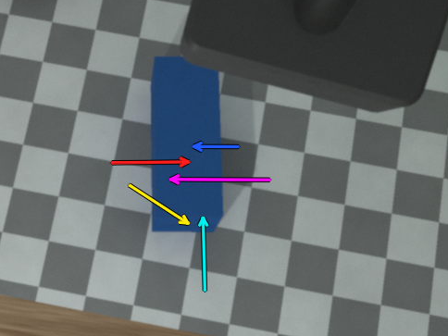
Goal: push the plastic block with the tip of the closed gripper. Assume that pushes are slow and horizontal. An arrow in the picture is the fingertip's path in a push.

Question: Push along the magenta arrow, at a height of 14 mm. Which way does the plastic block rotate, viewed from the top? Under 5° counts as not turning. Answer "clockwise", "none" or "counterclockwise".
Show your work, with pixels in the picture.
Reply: The push goes from (269, 179) to (170, 179).
In the picture, it goes mostly left.
The center of mass is at (184, 145). Projected to the push's height, it's at (183, 149).
The push's line passes below the center of mass.
Pushing left, below the center of mass, turns it clockwise.
Answer: clockwise
